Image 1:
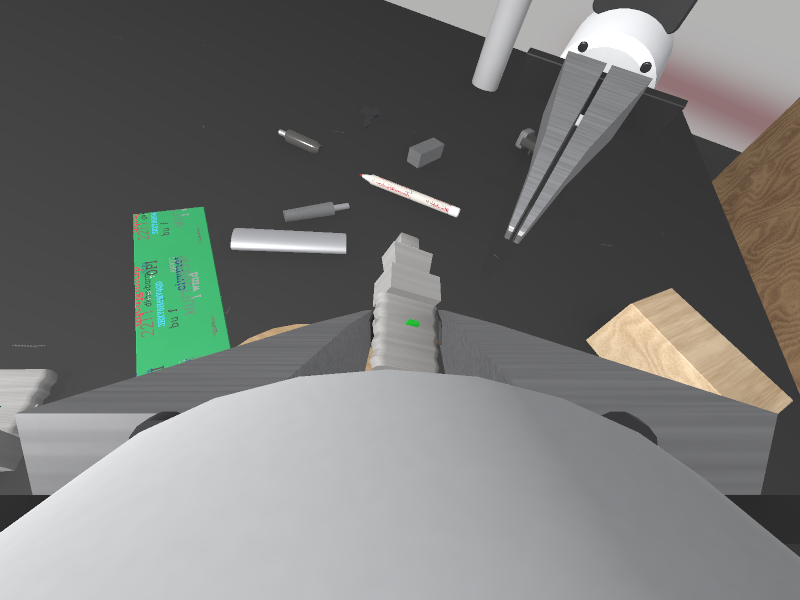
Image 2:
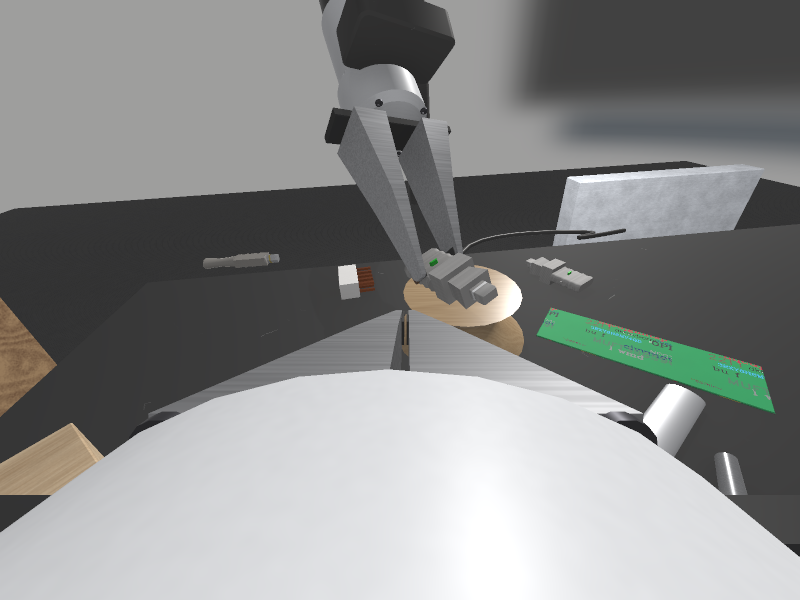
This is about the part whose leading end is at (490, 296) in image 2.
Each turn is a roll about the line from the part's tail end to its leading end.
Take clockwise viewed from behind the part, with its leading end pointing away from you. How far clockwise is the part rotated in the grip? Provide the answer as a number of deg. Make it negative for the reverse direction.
+28
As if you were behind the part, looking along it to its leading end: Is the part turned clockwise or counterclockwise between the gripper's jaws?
clockwise
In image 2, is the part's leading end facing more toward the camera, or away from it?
toward
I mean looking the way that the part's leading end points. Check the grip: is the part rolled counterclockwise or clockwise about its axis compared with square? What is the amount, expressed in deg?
clockwise, 28°
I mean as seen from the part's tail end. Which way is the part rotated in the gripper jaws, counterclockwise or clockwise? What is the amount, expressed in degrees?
clockwise, 28°
